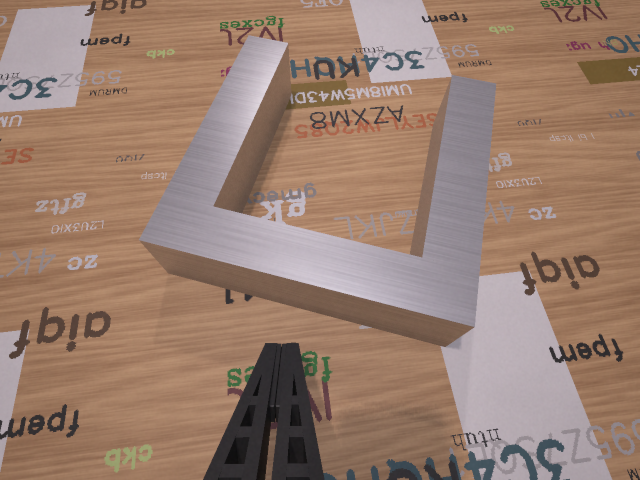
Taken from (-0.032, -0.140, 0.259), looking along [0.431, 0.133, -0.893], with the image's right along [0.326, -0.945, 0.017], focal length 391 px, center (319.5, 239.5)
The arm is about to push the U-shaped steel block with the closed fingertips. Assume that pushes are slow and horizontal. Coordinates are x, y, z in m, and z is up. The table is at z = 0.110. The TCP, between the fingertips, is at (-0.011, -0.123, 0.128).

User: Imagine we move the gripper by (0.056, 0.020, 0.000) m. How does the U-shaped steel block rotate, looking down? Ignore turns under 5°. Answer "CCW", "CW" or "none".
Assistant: CW

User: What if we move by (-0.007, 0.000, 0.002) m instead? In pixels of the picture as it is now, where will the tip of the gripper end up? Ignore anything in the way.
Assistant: (273, 370)

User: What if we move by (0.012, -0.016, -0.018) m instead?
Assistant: (337, 343)
